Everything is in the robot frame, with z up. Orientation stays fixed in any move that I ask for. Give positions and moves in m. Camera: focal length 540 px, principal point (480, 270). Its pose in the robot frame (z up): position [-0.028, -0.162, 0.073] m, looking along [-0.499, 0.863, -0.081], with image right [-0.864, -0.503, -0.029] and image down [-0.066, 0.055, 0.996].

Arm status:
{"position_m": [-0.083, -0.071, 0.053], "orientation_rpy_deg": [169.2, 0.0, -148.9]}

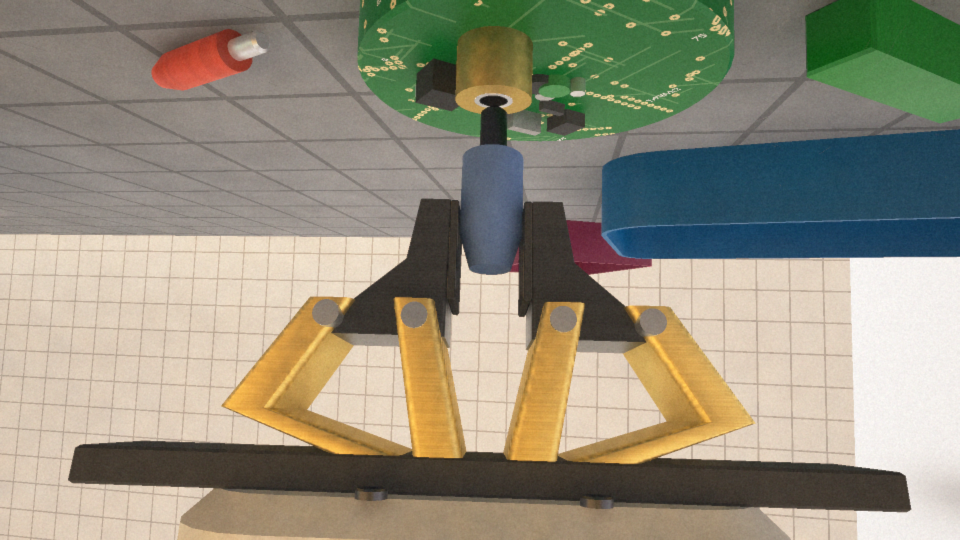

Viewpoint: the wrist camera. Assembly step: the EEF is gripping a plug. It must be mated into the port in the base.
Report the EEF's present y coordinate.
-0.071 m
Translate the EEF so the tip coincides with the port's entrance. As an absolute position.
[-0.084, -0.069, 0.050]
